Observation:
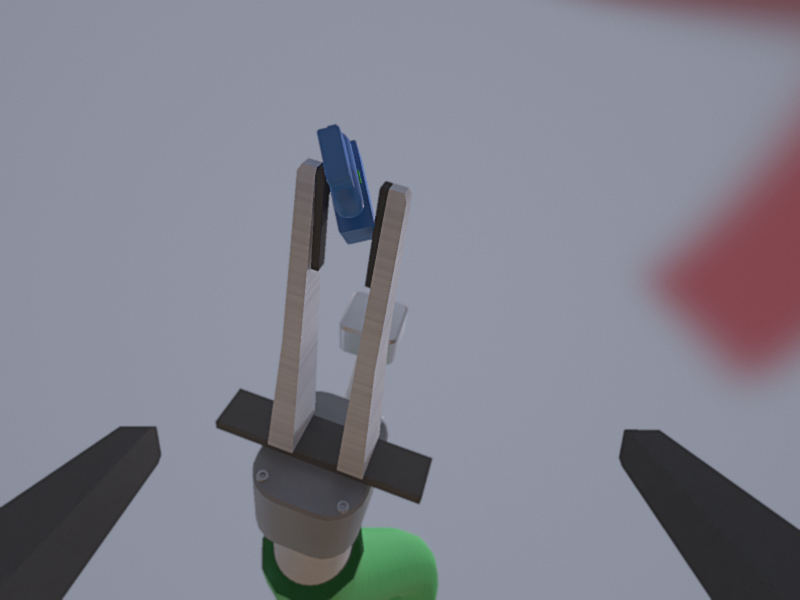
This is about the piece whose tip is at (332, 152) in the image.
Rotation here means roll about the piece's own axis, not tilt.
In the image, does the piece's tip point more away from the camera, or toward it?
toward
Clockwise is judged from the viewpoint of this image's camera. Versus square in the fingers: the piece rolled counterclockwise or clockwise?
counterclockwise
